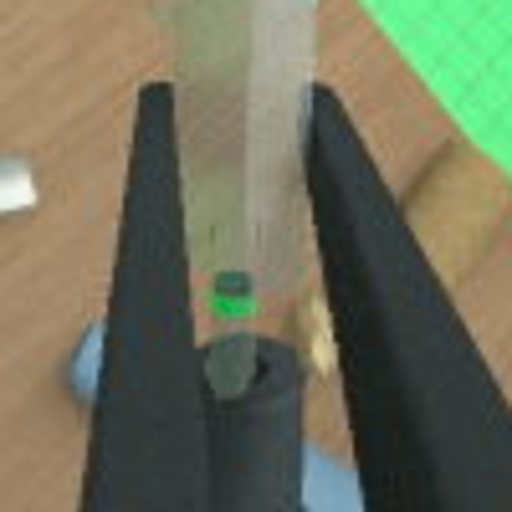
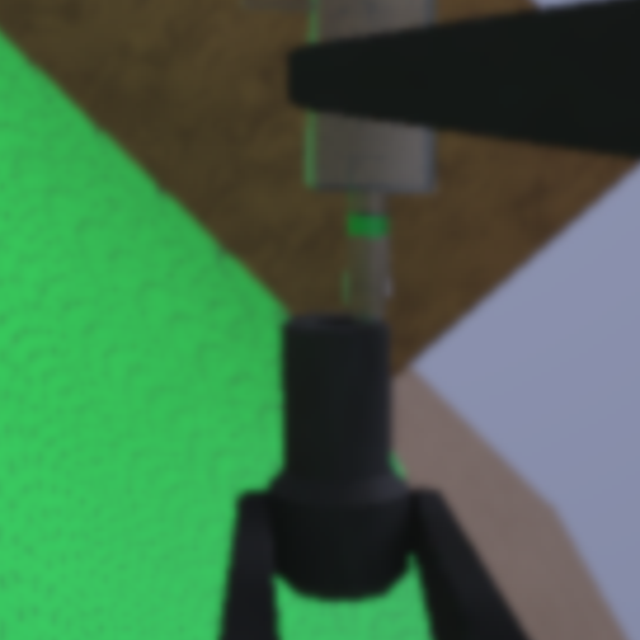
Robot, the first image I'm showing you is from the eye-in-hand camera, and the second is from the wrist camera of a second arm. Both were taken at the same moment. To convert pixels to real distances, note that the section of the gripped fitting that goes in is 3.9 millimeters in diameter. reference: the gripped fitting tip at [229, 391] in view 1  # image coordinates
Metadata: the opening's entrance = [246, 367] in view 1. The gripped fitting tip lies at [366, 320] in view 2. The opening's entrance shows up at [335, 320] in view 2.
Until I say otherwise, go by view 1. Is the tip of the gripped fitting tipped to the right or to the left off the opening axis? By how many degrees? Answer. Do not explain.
left, 1 degree
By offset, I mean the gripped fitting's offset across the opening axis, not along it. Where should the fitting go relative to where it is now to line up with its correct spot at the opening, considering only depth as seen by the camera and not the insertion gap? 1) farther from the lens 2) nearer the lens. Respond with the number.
1
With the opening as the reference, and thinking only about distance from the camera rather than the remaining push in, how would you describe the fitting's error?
Closer to the camera than the target
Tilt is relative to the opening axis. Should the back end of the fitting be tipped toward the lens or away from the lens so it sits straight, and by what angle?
Away from the lens, 3°
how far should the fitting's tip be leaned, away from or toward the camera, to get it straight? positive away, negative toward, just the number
-3°
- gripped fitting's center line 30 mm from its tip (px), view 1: [242, 63]
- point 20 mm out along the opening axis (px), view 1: [253, 150]
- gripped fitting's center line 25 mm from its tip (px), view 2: [371, 57]
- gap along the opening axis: 0.6 mm
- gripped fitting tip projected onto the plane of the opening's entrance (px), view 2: [366, 327]
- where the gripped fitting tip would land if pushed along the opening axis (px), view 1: [229, 397]
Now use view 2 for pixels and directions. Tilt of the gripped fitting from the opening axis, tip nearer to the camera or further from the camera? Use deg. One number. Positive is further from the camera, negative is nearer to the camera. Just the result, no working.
1
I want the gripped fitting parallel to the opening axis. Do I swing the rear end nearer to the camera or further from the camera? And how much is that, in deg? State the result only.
further, 1 degree
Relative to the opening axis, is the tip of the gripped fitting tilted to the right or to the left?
left
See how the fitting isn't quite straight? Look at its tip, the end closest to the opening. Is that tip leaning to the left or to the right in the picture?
Left
